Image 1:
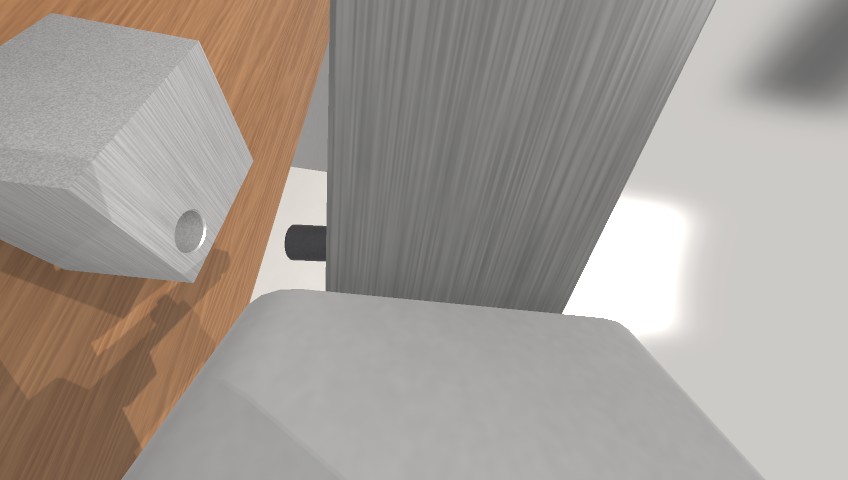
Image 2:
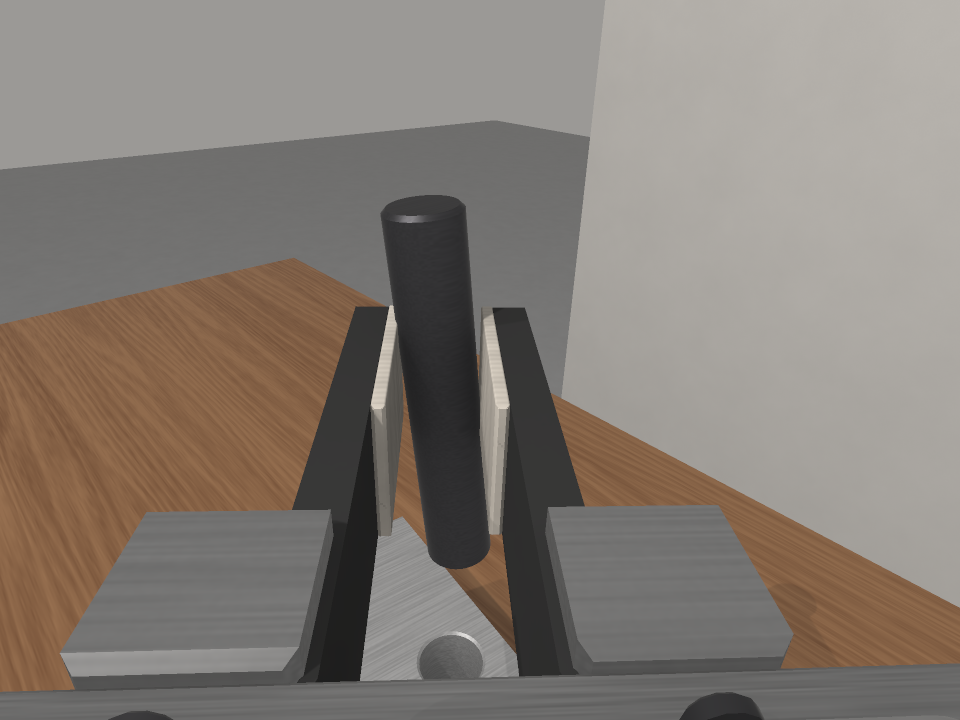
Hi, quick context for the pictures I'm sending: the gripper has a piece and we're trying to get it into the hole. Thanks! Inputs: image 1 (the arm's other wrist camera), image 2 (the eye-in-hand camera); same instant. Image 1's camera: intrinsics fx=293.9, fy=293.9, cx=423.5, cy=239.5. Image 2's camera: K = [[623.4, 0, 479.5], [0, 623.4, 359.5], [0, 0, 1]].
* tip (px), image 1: (291, 242)
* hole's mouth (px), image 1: (191, 231)
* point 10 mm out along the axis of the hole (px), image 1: (225, 236)
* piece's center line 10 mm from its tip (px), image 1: (321, 243)
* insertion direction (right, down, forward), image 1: [-0.99, -0.13, -0.11]
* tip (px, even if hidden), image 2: (459, 547)
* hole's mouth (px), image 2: (451, 660)
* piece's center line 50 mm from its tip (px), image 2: (434, 314)
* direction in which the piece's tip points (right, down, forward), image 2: [0.06, 0.87, 0.49]
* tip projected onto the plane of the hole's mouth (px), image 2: (457, 646)
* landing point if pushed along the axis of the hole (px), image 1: (199, 231)
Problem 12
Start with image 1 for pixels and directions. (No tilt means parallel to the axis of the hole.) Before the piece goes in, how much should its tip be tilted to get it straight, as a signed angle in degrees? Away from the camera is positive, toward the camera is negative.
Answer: -3.1°
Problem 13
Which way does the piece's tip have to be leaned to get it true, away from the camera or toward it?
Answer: Toward
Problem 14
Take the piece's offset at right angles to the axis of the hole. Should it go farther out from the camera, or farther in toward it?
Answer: Farther in toward the camera, 3.6 mm.
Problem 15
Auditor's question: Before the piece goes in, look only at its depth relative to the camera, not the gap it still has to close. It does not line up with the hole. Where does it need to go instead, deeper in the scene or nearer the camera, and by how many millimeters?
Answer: Nearer the camera, 3.6 mm
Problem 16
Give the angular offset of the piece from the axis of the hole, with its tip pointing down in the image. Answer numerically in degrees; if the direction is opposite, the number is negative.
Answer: 4.4
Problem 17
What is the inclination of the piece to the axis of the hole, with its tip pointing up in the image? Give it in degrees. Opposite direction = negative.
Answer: -4.4
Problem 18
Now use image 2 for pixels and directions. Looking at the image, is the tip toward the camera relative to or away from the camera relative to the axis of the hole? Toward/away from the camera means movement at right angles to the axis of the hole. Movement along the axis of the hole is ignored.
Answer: away
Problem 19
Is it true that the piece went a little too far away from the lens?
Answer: Yes
